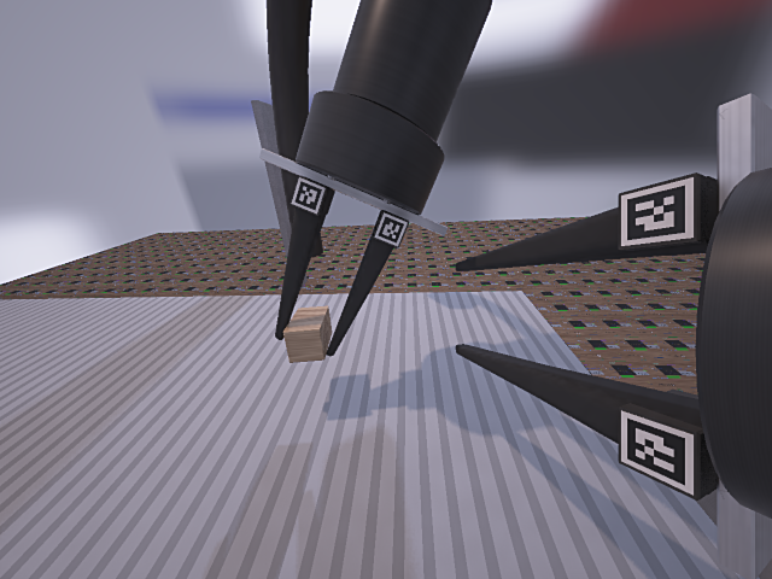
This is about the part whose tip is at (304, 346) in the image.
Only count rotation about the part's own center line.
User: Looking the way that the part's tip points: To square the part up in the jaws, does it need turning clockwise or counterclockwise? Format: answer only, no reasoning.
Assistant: counterclockwise
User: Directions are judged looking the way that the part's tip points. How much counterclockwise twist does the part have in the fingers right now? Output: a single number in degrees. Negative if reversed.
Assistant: -26
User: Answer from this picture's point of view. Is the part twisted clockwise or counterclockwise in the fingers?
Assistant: counterclockwise
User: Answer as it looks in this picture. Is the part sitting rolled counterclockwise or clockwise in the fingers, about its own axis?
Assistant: counterclockwise
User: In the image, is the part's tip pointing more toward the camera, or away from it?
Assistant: toward
